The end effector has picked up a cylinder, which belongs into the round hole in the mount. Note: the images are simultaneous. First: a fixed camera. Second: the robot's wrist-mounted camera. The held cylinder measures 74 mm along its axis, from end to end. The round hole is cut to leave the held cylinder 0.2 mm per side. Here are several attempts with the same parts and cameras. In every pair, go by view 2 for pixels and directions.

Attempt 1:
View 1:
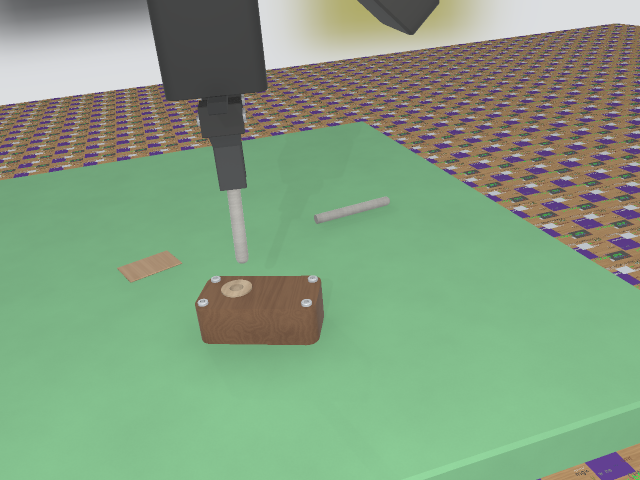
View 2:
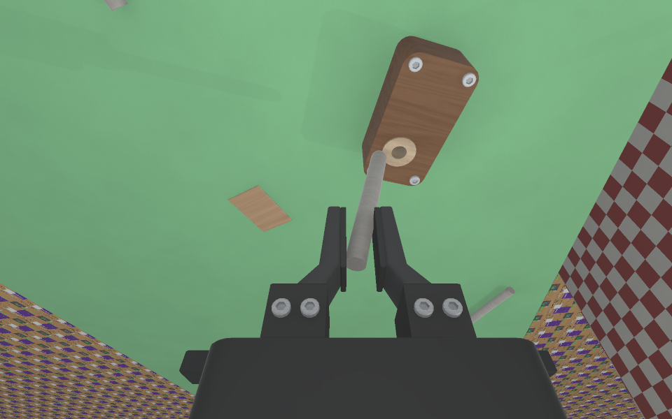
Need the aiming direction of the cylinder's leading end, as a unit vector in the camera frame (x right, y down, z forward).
[0.20, -0.67, 0.71]

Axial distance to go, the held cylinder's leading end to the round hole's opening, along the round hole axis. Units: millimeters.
9.9 mm

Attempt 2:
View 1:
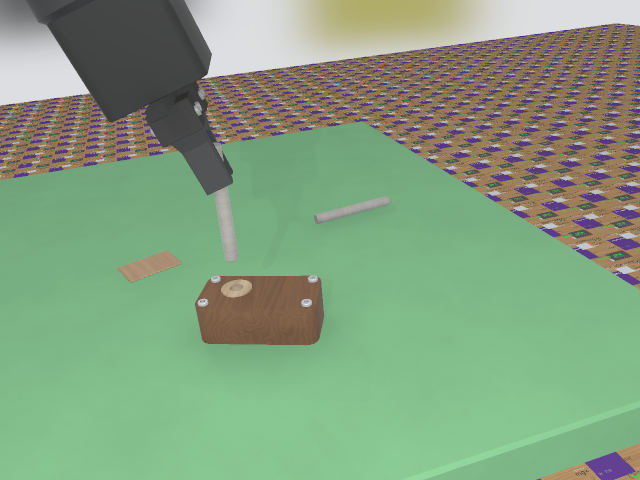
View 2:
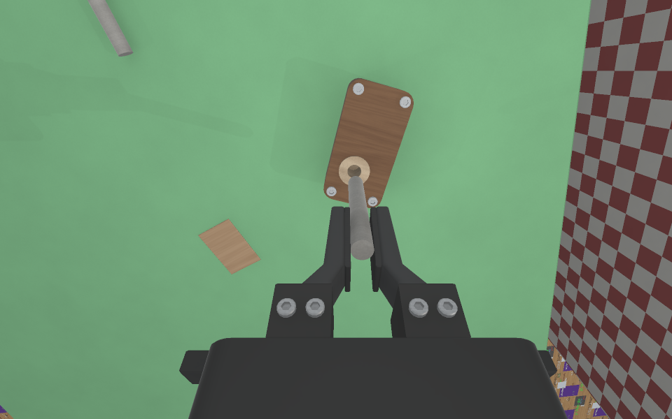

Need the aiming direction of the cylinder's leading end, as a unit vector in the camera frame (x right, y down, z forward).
[0.00, -0.41, 0.91]

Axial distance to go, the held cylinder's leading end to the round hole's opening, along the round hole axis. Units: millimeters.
18.5 mm

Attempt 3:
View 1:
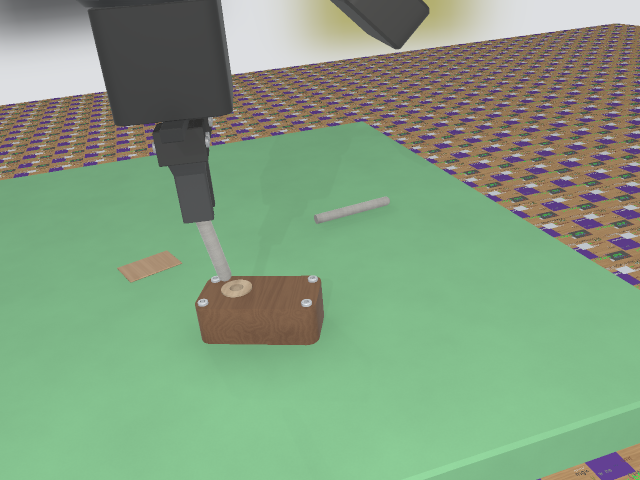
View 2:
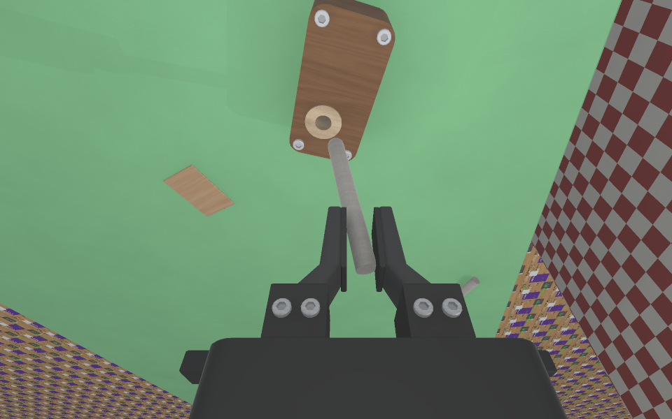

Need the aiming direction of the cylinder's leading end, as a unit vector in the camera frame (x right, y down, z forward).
[-0.18, -0.78, 0.59]

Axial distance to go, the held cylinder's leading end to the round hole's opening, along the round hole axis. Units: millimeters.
10.1 mm
